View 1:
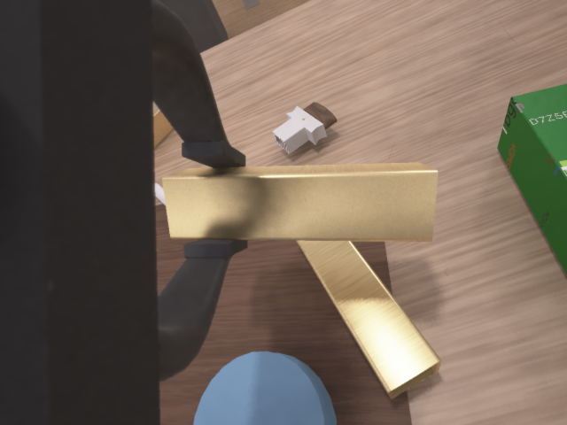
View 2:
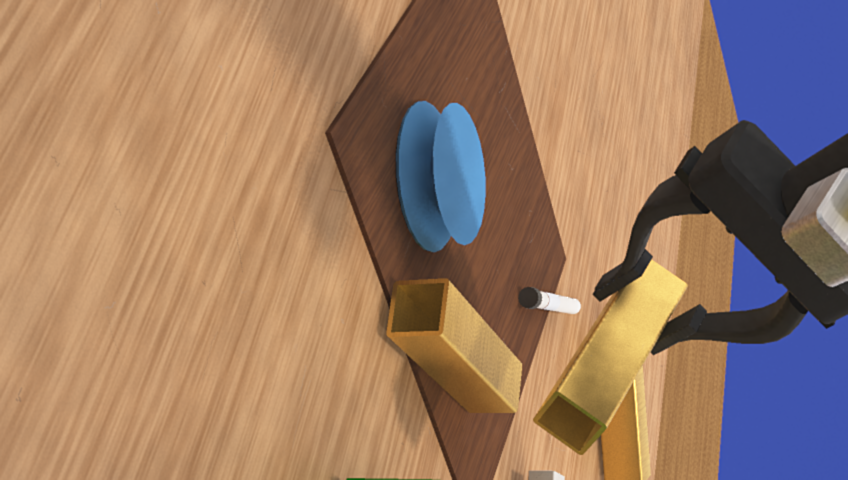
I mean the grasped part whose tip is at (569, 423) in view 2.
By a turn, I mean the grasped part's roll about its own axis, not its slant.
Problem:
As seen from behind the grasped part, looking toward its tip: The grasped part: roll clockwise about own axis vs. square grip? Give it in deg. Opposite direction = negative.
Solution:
15

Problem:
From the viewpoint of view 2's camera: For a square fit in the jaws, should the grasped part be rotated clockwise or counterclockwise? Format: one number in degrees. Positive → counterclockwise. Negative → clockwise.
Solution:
-15

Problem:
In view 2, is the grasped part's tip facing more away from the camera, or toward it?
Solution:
toward
